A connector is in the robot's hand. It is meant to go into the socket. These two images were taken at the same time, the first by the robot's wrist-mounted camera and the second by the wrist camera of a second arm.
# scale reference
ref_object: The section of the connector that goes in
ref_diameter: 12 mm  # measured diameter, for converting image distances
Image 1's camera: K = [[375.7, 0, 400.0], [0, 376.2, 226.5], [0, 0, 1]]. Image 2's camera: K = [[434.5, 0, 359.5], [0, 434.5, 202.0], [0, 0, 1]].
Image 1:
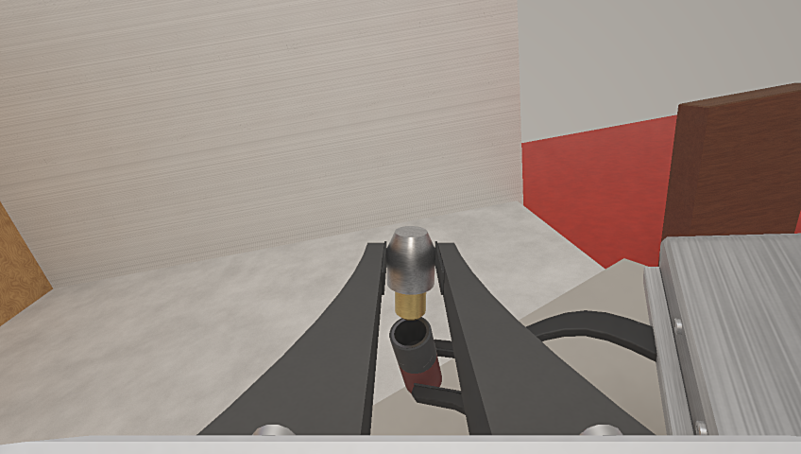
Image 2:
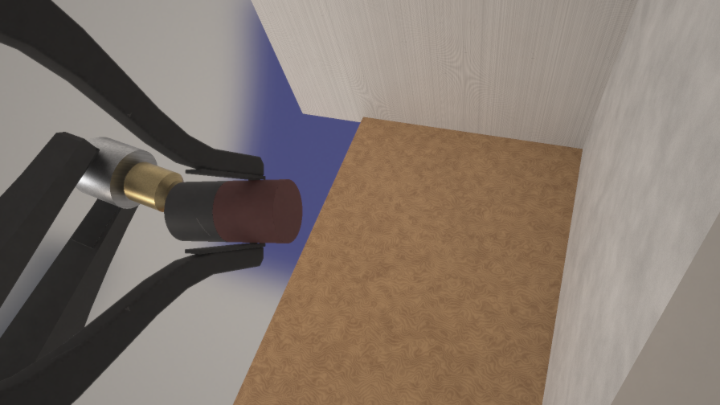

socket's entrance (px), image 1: [410, 332]
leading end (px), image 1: [410, 314]
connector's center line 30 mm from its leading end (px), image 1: [411, 243]
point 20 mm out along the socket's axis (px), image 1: [400, 296]
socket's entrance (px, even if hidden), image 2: [185, 211]
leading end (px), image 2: [175, 194]
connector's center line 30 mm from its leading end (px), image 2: [92, 163]
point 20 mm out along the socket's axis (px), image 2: [129, 211]
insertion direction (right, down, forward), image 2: [0.95, -0.01, -0.30]
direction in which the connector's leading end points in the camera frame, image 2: [0.92, 0.31, -0.22]
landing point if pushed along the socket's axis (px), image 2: [187, 194]
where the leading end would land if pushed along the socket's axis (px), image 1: [412, 321]

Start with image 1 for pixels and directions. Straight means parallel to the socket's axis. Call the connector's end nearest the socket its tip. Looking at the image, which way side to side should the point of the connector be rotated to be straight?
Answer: Right

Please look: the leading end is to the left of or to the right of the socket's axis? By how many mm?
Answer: right, 1.8 mm

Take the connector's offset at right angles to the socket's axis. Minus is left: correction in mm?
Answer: -1.8 mm

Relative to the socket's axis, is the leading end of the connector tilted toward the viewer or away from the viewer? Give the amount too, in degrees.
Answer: toward, 14°

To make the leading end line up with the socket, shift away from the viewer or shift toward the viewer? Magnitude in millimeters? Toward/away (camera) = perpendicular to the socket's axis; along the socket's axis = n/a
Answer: toward, 4.6 mm

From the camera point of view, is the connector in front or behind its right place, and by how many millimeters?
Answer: Behind, 4.6 mm

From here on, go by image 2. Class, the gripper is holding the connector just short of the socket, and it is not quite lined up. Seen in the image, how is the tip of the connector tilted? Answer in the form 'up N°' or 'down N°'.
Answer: down 19°

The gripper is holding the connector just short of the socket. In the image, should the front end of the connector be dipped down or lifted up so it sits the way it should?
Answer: up
